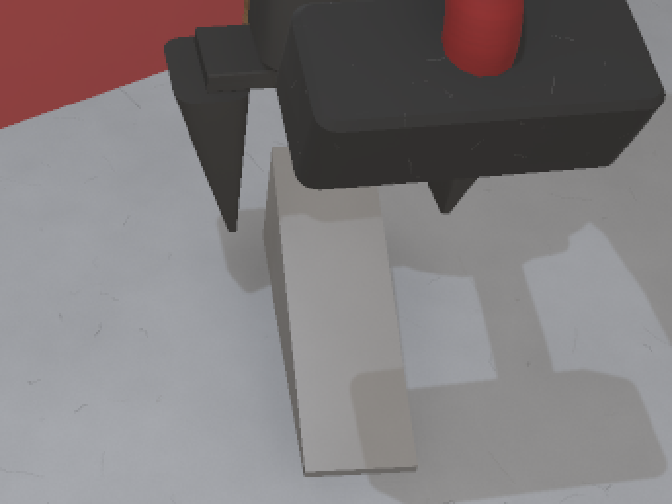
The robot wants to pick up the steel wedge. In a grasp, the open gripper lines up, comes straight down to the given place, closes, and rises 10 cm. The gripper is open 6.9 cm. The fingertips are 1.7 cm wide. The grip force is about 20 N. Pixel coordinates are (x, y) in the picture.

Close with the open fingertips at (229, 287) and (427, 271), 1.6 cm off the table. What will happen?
It's held firmly, and lifts cleanly.
